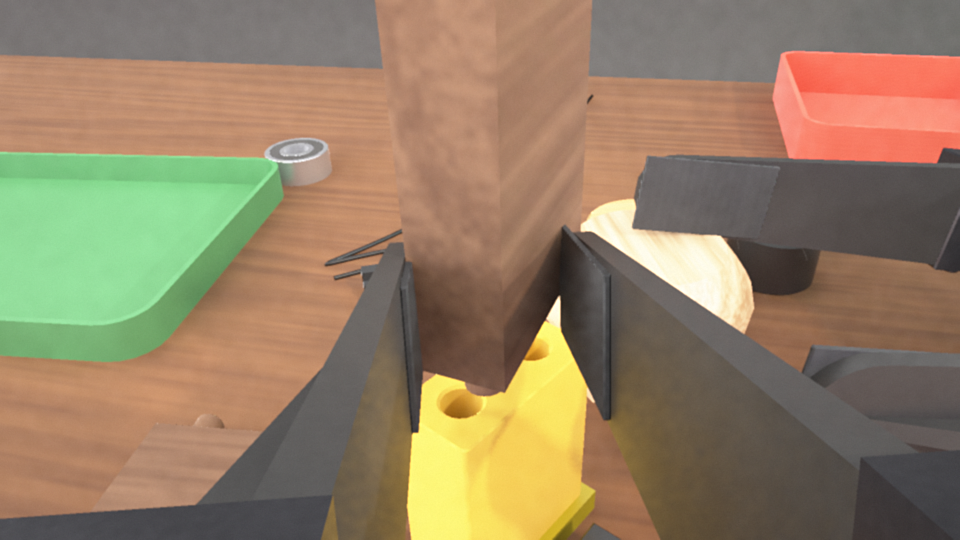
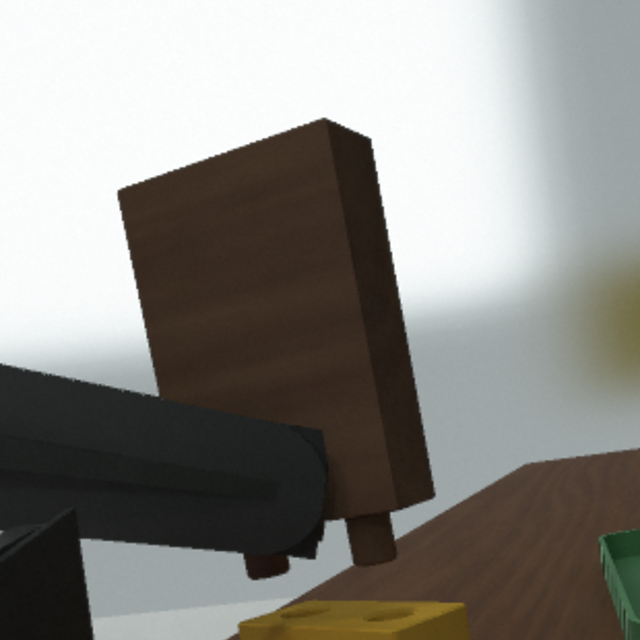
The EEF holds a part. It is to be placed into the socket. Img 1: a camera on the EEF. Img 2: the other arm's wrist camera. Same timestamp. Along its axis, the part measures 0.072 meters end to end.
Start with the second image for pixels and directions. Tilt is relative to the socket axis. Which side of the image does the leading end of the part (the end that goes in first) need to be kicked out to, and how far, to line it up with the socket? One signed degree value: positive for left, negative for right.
1.9°

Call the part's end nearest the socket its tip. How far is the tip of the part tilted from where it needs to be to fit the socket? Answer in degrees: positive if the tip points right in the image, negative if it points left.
+1.9°

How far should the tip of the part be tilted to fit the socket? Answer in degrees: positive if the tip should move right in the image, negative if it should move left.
-1.9°

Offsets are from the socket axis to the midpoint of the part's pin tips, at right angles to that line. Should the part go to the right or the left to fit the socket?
It should go to the right.

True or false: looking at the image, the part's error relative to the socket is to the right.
False

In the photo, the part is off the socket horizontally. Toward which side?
The left side

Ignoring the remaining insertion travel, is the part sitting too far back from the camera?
No.
